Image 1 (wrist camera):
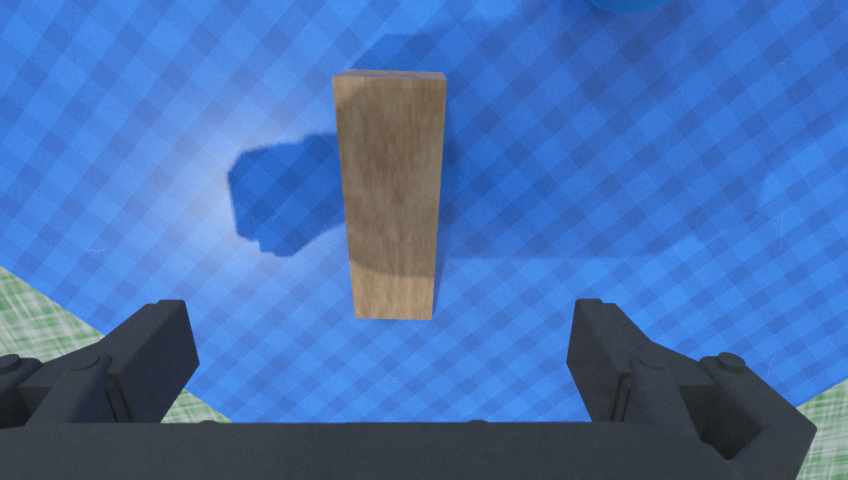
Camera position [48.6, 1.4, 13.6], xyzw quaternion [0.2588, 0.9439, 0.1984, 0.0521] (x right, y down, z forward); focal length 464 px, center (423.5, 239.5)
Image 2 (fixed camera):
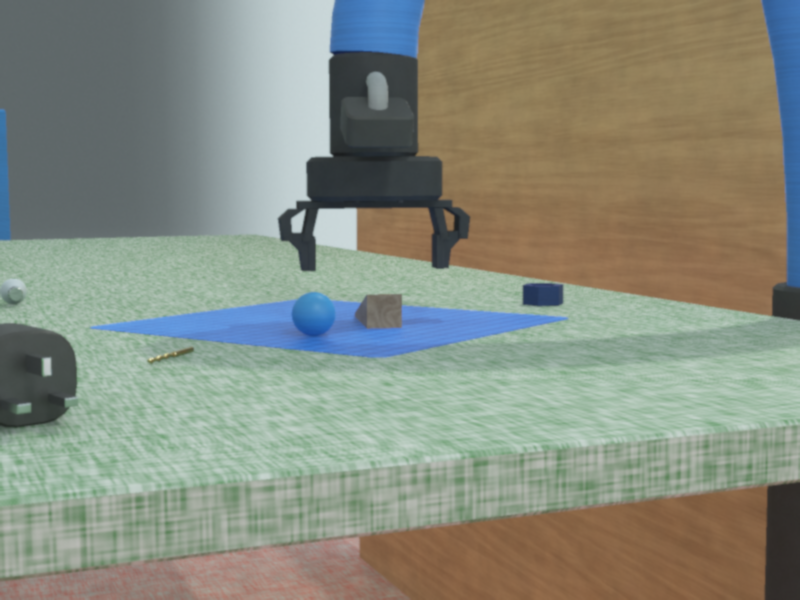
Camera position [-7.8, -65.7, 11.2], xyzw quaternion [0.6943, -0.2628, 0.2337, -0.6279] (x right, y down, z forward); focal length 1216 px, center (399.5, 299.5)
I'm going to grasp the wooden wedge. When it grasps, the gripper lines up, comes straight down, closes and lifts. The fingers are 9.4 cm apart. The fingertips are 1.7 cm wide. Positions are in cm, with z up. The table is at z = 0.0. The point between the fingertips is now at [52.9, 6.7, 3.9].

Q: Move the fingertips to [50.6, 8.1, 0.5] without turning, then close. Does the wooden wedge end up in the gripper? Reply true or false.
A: false

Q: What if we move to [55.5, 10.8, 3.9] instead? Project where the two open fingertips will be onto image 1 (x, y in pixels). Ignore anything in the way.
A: [222, 470] and [544, 469]

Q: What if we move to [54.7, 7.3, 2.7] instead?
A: [178, 348] and [507, 347]

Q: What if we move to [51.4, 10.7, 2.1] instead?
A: [346, 371] and [651, 370]

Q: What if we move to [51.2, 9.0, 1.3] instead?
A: [324, 313] and [626, 312]

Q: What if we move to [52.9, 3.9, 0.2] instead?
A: [184, 192] and [496, 191]
